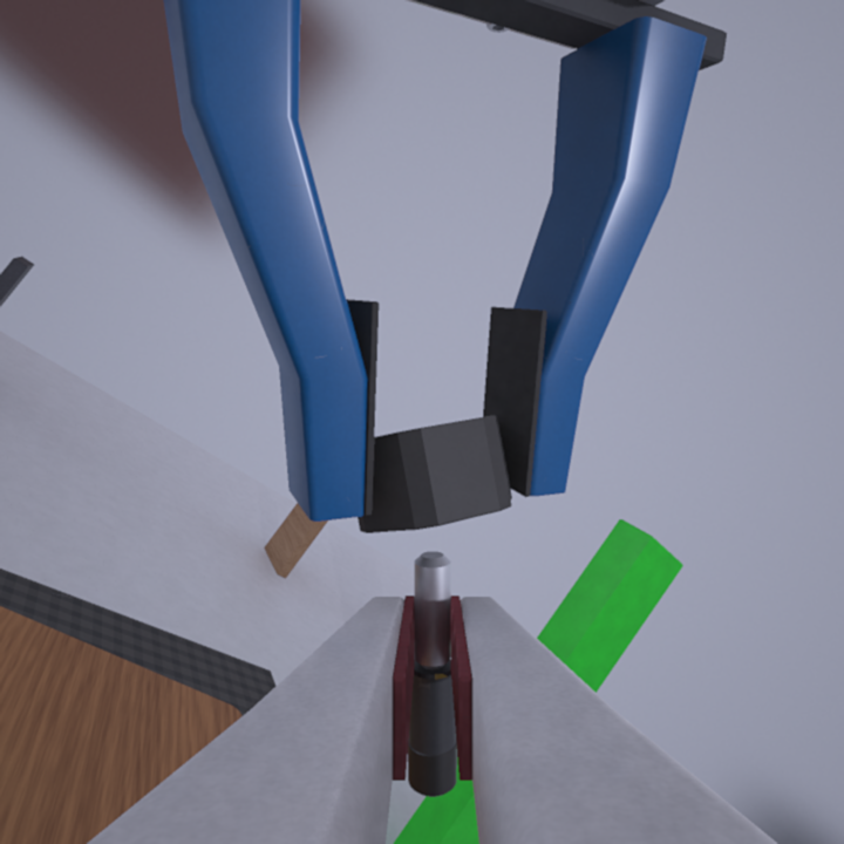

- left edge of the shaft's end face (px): [421, 554]
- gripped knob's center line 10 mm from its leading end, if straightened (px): [439, 466]
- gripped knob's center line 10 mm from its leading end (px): [429, 466]

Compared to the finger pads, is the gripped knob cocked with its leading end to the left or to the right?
right
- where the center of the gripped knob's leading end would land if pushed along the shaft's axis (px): [438, 550]
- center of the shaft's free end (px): [432, 554]
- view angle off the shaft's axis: 72 degrees

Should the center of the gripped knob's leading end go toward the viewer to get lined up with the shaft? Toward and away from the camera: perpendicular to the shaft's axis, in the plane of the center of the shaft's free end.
yes
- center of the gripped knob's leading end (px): [438, 515]
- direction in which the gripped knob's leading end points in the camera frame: [0.18, 0.98, -0.03]

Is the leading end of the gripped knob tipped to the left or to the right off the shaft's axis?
right

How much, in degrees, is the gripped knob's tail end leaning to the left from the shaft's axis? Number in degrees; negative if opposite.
11

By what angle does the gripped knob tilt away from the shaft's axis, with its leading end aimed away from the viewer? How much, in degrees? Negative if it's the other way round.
-7

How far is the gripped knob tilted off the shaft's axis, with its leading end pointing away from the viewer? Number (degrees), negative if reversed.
-7
